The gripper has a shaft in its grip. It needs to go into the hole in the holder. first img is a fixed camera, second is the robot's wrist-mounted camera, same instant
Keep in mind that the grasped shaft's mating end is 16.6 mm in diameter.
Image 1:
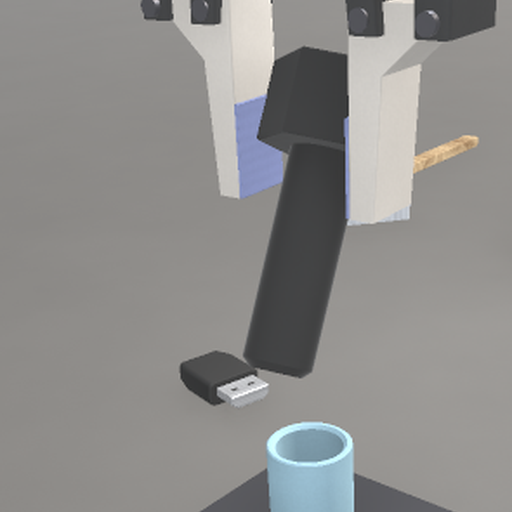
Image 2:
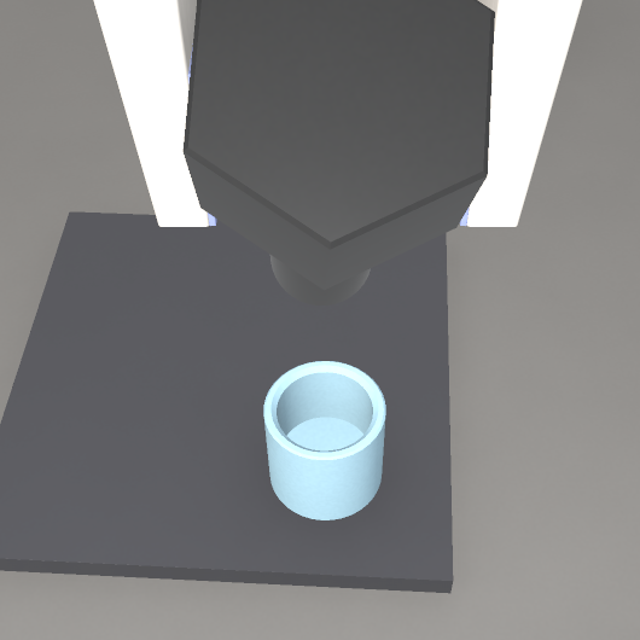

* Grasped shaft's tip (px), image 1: (275, 372)
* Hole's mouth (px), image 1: (309, 442)
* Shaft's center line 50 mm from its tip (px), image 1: (325, 157)
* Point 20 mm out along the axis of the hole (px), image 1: (305, 371)
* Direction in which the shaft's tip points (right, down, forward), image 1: [-0.23, 0.97, 0.07]
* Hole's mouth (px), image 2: (324, 407)
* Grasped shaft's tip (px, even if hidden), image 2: (321, 258)
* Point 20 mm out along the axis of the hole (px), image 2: (323, 334)
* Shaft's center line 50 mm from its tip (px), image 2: (333, 151)
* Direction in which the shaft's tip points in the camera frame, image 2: [-0.05, 0.14, 0.99]
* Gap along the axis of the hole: 25.0 mm
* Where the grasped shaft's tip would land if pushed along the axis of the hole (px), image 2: (323, 354)
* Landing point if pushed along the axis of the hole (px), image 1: (281, 464)
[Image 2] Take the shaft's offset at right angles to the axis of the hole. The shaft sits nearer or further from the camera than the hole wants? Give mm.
Further, 12.1 mm.
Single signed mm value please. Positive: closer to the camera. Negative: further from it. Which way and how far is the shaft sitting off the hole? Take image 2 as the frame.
-12.1
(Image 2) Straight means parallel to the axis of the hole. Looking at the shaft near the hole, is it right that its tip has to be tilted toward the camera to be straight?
Yes
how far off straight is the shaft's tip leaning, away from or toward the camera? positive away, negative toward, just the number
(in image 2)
+30°
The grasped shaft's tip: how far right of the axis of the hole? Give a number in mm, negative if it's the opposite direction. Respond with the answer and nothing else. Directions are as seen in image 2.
-0.1
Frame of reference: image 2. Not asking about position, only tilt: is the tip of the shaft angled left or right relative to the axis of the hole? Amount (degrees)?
Left, 2°
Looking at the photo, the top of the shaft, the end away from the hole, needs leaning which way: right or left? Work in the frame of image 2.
left
